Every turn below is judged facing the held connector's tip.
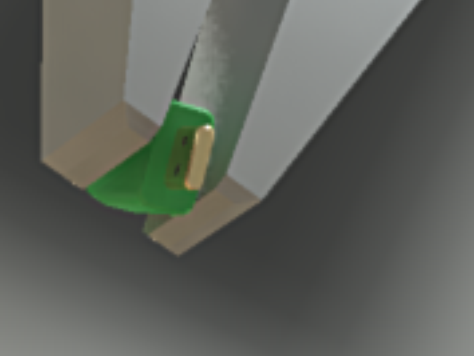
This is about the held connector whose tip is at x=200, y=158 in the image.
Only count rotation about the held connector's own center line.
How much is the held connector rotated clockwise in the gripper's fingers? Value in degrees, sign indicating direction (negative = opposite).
-19

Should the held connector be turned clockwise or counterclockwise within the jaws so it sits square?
Clockwise
